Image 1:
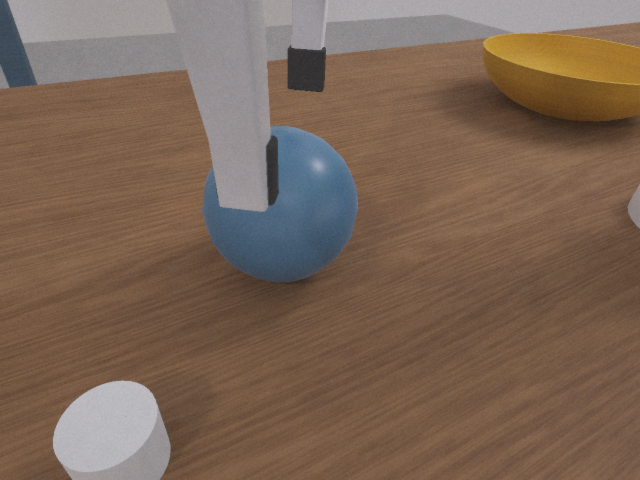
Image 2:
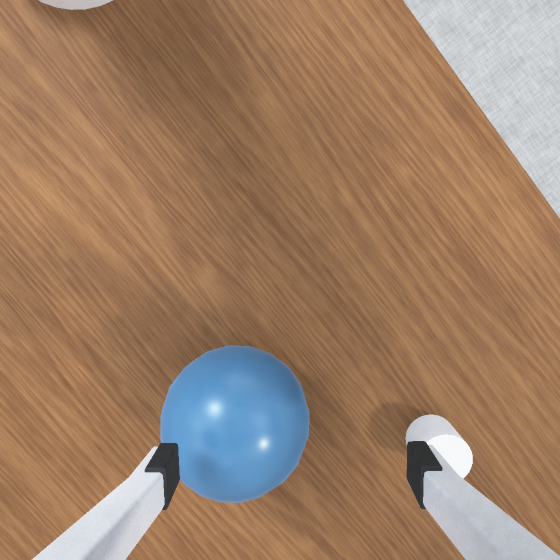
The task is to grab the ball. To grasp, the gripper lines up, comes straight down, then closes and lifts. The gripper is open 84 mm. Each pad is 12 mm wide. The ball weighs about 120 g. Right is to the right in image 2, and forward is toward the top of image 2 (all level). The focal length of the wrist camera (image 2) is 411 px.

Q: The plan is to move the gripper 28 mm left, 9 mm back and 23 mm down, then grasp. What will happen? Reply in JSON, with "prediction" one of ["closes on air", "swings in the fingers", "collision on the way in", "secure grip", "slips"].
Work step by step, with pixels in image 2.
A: Open fingertips: [130, 450] and [325, 449]
Their height above the table: 63 mm
Way in: clear.
The fingers overlap it by 9 mm from their tips.
They meet a corner or a slope.
That's too steep for friction to hold.
Answer: {"prediction": "slips"}

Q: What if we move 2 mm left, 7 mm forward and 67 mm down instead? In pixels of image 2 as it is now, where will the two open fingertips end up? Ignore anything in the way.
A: [208, 377] and [366, 375]

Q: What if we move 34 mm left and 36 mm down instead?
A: [126, 416] and [308, 414]
